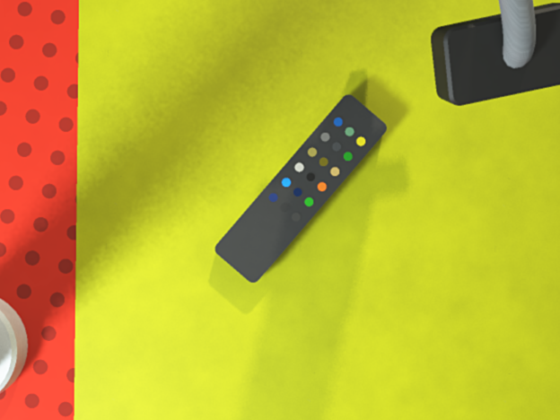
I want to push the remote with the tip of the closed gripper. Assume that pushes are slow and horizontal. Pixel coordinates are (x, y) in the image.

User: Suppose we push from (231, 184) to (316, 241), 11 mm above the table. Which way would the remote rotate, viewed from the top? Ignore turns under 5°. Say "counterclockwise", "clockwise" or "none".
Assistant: counterclockwise
